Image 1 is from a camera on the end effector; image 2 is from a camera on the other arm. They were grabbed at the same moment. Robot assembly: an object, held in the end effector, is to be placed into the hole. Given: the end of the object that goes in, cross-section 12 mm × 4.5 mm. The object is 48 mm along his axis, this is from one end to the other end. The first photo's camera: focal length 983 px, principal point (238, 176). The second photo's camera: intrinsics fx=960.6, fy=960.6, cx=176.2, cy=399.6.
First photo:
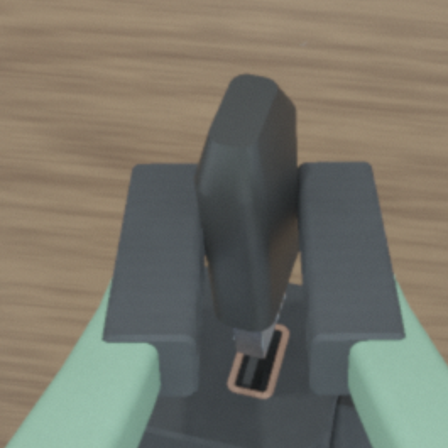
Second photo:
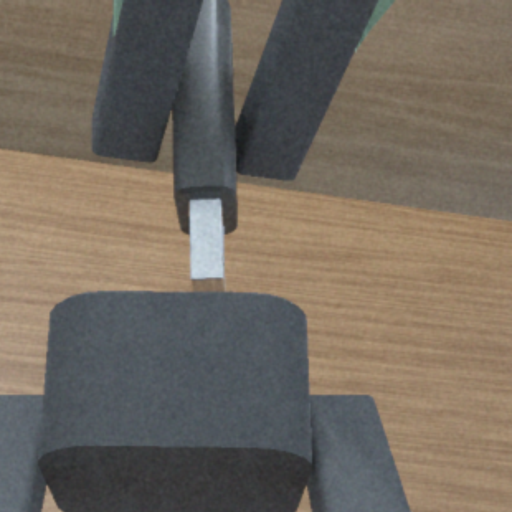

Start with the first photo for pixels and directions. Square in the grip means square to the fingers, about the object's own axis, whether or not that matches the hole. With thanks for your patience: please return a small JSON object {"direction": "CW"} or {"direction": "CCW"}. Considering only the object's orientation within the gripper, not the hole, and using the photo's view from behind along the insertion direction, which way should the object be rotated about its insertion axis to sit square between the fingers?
{"direction": "CCW"}
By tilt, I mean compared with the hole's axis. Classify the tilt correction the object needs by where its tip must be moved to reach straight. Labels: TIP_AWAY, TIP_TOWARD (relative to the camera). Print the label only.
TIP_TOWARD
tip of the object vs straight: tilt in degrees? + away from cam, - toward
+10°
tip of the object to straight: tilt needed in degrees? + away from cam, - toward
-10°
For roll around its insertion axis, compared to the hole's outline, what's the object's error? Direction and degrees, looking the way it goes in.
Clockwise 4°
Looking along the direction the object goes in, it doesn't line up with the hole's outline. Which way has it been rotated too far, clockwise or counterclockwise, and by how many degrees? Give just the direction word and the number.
clockwise 4
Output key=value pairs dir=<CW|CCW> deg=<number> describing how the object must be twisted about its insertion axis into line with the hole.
dir=CCW deg=4
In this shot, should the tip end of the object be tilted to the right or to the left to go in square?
It should be tilted to the left.
